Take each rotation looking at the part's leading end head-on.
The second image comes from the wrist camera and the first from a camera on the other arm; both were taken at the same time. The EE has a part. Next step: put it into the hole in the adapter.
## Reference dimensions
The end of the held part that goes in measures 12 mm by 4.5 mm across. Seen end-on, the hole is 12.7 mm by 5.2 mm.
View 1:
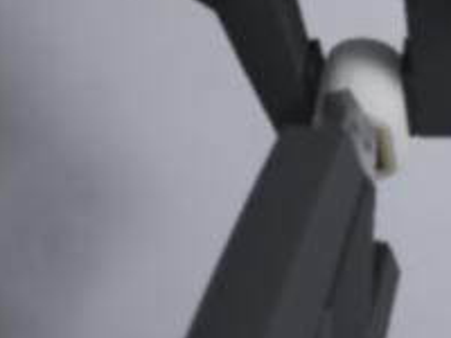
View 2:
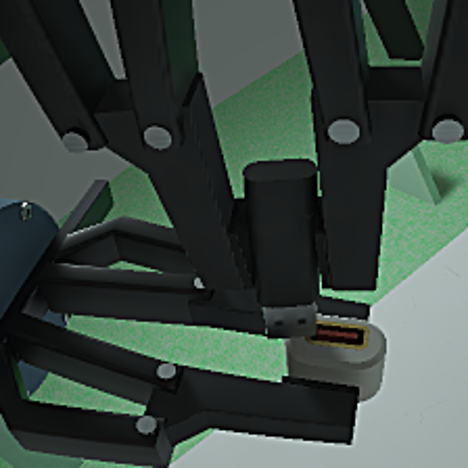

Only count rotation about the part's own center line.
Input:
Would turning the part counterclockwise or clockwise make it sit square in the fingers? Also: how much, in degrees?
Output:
Counterclockwise, 11°
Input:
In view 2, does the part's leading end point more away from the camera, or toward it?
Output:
Away
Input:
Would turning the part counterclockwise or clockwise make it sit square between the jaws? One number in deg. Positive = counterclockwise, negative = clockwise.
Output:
11
